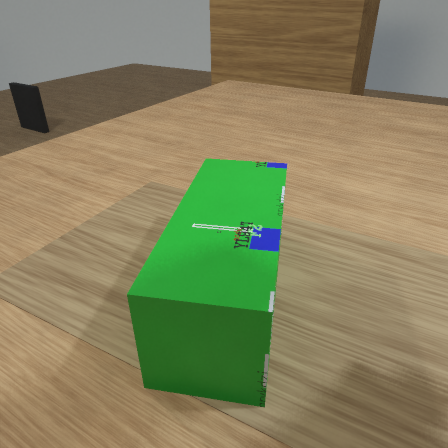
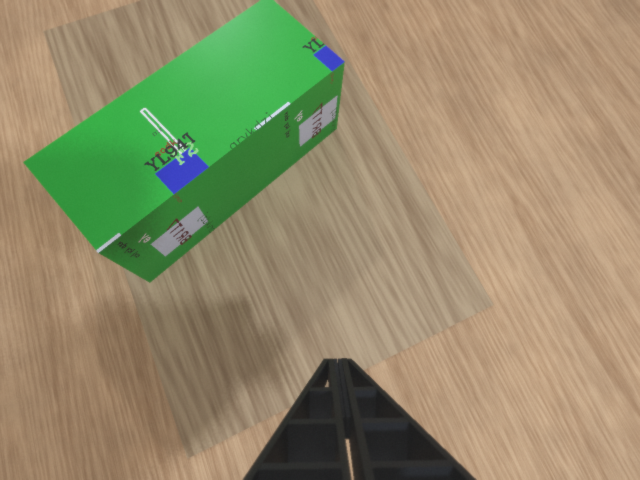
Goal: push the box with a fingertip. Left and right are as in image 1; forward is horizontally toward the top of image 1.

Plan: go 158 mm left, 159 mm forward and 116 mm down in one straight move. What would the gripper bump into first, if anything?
The box
